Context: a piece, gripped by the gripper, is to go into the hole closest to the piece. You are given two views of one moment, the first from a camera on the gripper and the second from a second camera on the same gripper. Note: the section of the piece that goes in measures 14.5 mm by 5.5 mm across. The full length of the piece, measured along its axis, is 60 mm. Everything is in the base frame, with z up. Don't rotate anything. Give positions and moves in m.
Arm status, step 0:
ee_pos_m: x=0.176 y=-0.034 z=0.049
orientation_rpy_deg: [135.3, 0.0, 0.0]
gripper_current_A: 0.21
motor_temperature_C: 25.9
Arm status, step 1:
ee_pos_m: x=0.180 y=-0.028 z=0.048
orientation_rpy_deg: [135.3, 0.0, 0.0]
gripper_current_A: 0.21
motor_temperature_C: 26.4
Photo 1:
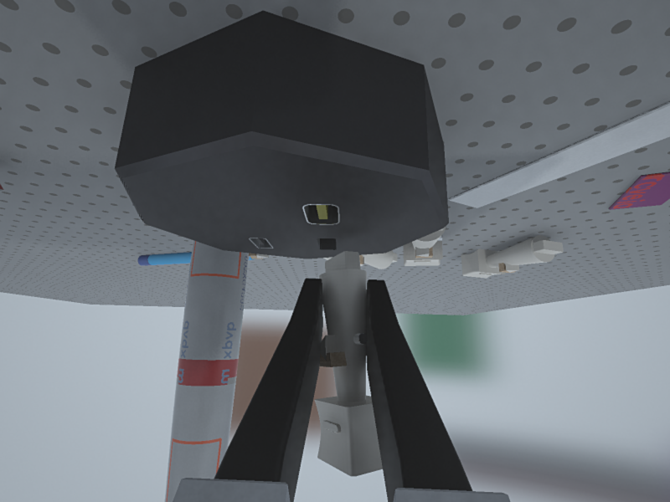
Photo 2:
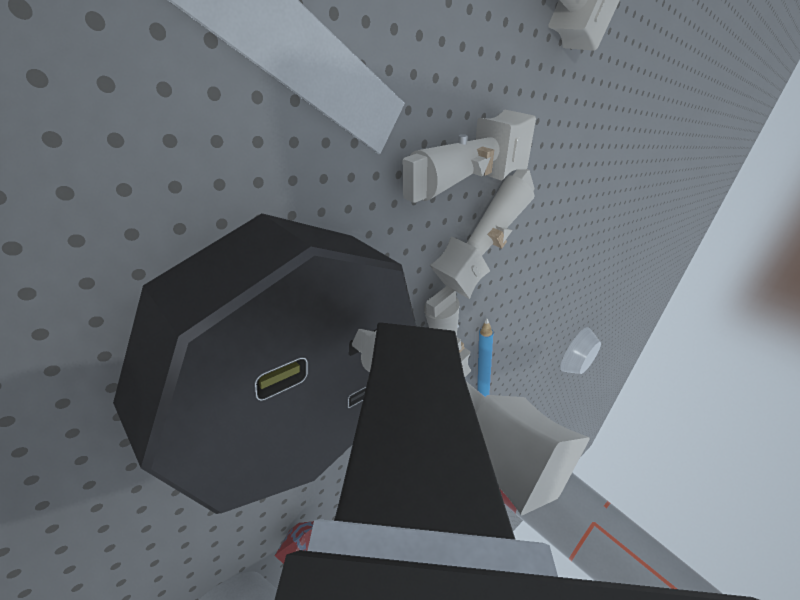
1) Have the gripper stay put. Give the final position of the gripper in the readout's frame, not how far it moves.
x=0.180 y=-0.028 z=0.048
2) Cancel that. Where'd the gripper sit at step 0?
x=0.176 y=-0.034 z=0.049
